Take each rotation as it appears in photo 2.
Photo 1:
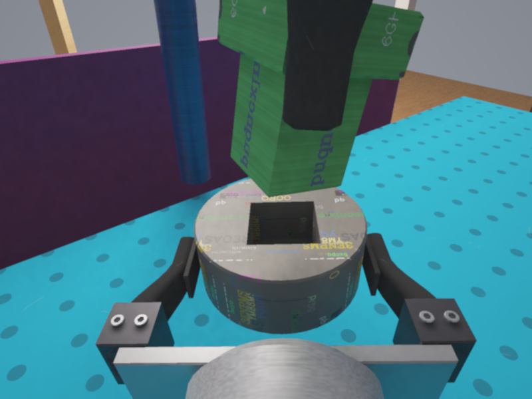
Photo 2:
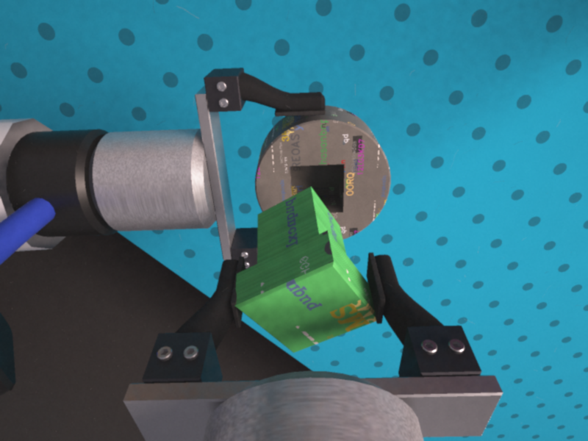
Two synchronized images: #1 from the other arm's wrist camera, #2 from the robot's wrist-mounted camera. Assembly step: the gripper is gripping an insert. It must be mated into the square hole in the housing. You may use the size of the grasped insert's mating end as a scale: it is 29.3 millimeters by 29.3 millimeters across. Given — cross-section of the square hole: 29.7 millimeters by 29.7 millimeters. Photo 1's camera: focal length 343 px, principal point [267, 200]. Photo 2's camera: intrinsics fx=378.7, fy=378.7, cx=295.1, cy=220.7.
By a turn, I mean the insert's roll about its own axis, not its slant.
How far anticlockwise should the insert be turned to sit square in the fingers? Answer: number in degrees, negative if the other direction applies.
-29
